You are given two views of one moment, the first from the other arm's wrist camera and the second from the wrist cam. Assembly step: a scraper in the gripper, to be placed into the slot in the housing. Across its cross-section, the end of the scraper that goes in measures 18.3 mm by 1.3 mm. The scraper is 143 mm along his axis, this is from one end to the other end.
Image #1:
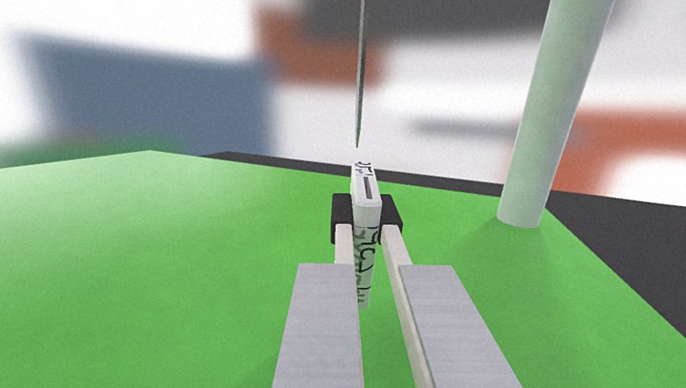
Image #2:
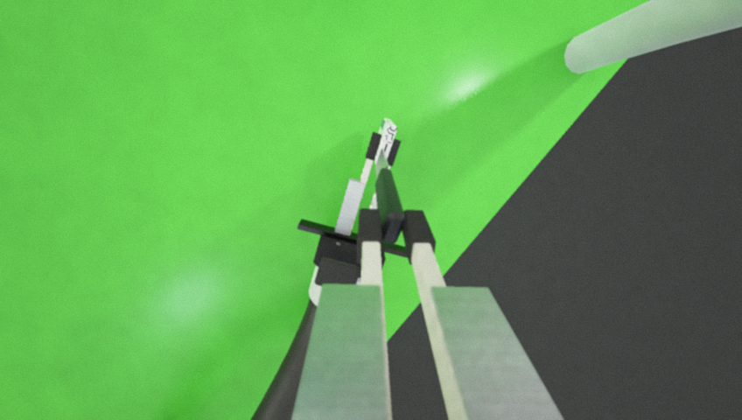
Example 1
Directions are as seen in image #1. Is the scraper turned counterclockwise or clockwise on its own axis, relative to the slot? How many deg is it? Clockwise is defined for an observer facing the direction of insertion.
clockwise, 1°
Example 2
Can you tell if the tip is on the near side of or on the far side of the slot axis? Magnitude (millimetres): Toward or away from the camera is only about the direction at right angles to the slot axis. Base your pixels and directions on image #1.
near side, 0.6 mm
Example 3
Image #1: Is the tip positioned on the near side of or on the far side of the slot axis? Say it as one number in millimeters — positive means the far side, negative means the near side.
-0.6
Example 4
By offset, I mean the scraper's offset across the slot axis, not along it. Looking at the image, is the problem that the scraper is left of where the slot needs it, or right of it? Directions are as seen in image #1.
It's left of it.
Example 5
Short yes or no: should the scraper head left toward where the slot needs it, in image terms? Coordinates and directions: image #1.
No
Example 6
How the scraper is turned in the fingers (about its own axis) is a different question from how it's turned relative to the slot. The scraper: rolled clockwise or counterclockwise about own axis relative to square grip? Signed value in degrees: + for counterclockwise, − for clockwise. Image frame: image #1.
-16
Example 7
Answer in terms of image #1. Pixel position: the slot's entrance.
[367, 186]
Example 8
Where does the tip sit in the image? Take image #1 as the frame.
[356, 141]
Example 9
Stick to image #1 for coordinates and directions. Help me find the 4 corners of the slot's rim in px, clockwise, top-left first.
[363, 176], [368, 176], [372, 199], [366, 199]
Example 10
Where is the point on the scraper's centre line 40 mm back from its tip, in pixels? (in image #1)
[364, 14]
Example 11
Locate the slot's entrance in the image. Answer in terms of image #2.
[383, 153]
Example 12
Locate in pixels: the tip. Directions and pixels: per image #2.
[379, 156]
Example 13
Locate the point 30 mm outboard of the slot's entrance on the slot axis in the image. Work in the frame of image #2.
[385, 160]
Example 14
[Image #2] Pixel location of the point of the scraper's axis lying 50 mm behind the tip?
[381, 171]
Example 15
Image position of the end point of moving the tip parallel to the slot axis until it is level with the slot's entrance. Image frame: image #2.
[378, 151]
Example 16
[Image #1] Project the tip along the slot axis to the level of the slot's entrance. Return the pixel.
[353, 186]
